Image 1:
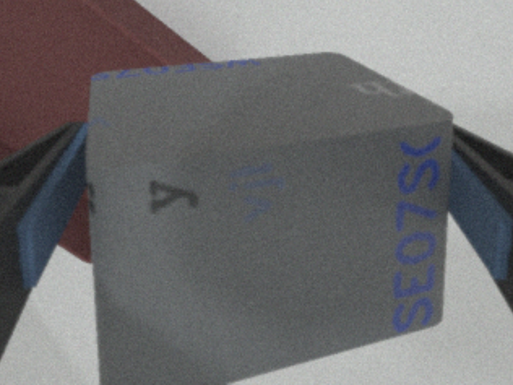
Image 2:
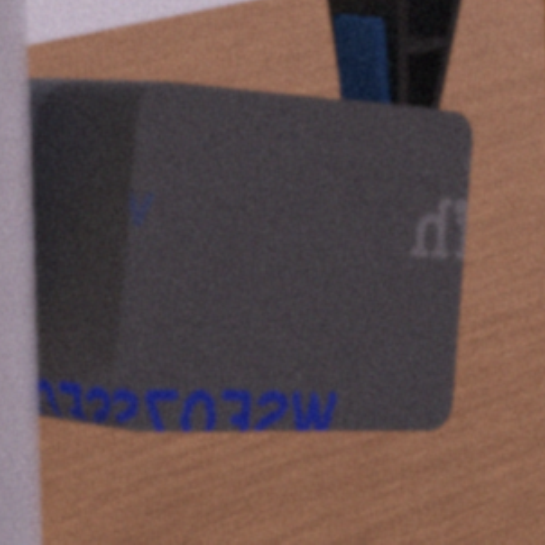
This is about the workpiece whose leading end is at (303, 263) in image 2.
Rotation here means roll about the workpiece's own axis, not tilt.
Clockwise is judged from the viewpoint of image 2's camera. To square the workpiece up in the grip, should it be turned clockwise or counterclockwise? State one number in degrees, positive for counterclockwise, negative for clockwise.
15
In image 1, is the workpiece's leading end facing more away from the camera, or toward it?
Away
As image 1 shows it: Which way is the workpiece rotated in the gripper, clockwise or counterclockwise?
Counterclockwise
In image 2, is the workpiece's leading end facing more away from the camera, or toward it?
Toward
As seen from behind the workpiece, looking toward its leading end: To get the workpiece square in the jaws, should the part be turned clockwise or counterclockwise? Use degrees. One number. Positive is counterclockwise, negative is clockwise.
-15
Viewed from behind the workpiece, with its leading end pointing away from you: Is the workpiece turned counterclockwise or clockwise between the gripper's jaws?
Counterclockwise
